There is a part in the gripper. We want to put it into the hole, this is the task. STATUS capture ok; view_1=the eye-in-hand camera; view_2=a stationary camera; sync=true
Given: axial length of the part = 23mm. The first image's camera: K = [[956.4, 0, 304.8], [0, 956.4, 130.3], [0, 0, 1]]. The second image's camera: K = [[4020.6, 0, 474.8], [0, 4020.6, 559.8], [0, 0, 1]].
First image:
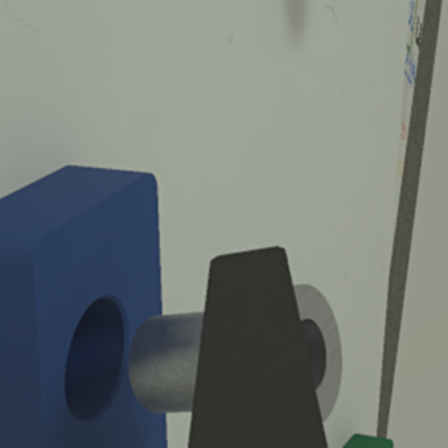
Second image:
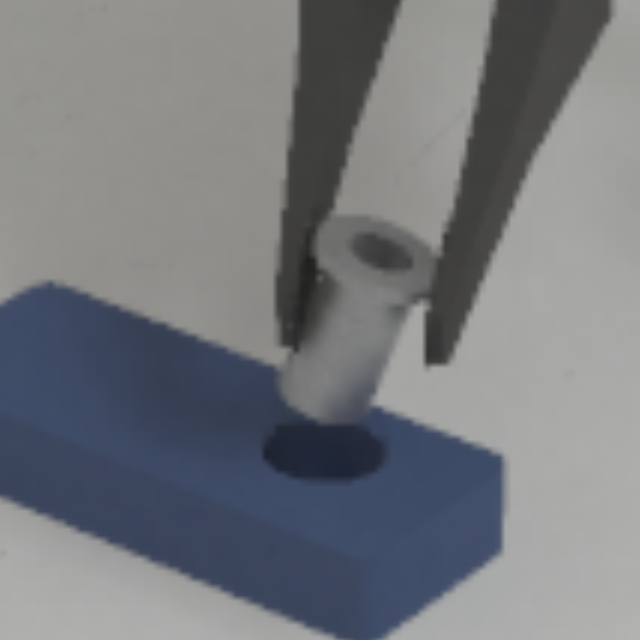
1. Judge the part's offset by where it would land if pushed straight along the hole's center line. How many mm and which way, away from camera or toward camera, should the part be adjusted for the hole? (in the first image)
0.7 mm toward the camera.

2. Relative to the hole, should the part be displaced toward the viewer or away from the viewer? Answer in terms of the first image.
Toward the viewer

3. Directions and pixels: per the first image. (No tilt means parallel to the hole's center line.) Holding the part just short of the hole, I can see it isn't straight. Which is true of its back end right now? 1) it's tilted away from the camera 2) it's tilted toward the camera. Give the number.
2

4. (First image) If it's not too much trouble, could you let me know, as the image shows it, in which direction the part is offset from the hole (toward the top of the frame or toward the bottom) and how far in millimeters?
Toward the top of the frame, 0.6 mm

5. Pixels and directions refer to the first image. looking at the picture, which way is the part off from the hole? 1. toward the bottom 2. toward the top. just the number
2

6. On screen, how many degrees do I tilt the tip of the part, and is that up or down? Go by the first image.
9.6°, up

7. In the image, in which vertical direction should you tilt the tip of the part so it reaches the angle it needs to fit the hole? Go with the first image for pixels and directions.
Up
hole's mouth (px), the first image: (98, 358)
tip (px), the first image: (159, 363)
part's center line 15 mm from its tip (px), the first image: (252, 358)
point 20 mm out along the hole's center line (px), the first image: (234, 380)
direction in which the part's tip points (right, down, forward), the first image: [-0.87, 0.16, 0.47]
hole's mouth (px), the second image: (324, 448)
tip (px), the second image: (323, 395)
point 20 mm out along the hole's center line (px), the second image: (327, 318)
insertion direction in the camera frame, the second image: [-0.04, 0.85, 0.53]
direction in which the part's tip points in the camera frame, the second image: [-0.34, 0.77, 0.53]
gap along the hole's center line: 8.7 mm
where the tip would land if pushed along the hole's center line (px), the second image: (321, 452)
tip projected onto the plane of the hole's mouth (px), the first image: (102, 354)

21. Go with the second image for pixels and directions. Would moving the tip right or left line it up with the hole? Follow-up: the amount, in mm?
0.4 mm right

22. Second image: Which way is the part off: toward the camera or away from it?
Toward the camera, 0.9 mm.

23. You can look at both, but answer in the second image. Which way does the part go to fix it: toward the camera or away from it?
Away from the camera, 0.9 mm.
